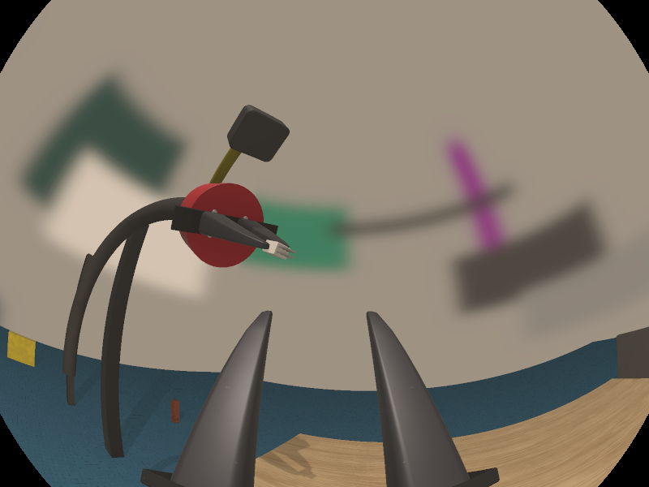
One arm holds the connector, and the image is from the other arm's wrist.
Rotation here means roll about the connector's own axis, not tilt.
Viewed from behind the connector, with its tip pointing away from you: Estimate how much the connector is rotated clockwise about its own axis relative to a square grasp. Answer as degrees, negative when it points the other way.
-16
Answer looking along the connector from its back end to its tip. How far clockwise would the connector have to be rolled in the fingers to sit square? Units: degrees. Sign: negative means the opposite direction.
16
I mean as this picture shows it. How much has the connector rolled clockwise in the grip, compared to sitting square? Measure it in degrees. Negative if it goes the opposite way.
16
